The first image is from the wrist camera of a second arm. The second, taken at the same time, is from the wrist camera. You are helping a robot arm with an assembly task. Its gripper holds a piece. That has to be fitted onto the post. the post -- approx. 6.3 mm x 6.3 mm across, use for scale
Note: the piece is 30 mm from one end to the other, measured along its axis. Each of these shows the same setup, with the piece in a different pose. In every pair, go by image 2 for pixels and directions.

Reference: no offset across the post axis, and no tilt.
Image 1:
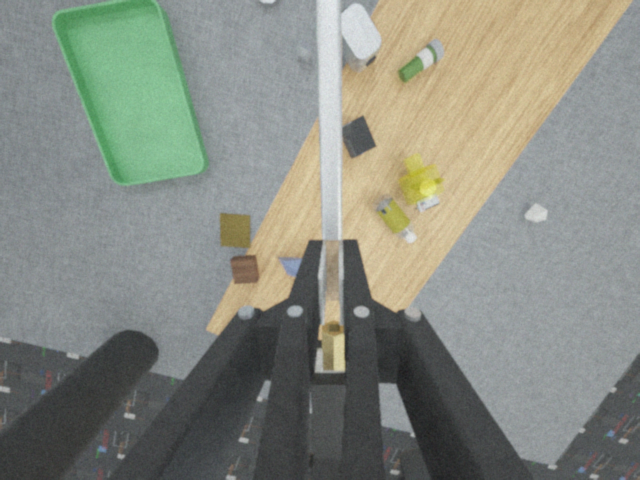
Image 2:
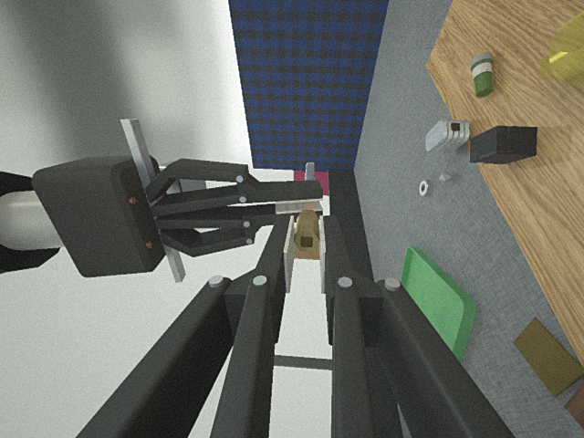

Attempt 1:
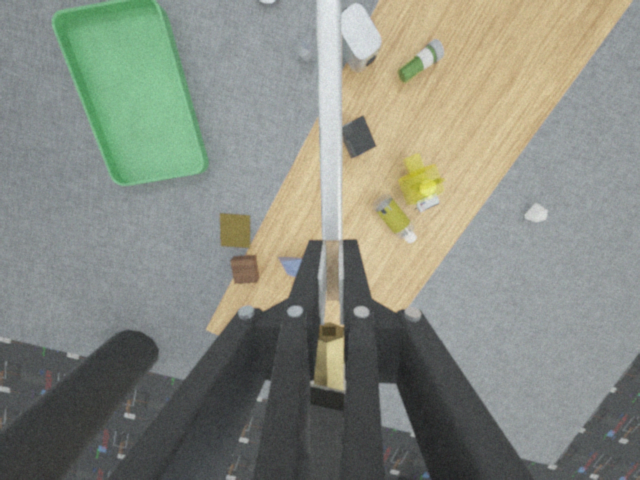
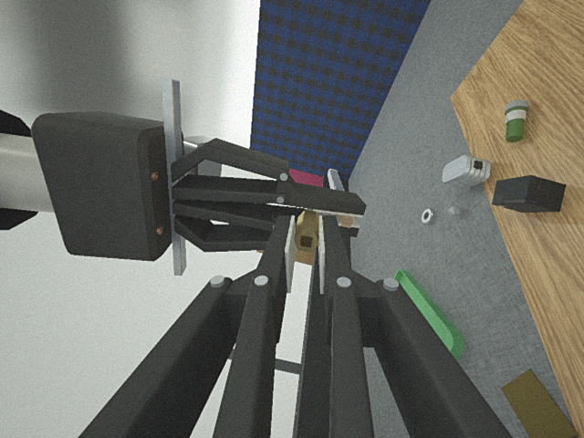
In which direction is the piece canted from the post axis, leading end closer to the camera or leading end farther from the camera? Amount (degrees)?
Farther, 1 deg

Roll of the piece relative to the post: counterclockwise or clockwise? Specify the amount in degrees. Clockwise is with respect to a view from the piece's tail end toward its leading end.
Counterclockwise, 3 deg
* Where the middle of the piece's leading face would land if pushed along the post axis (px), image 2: (309, 218)

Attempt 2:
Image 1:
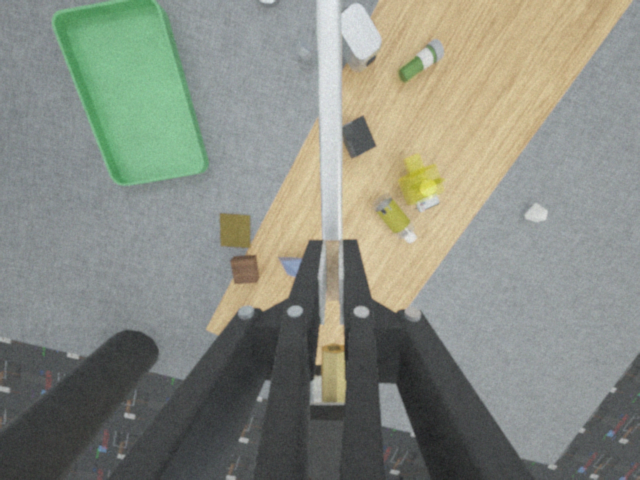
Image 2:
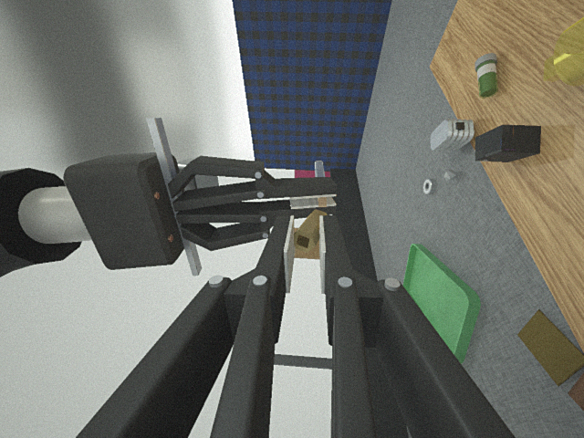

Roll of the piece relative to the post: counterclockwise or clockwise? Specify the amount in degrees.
Clockwise, 12 deg
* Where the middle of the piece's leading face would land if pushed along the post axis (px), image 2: (318, 203)
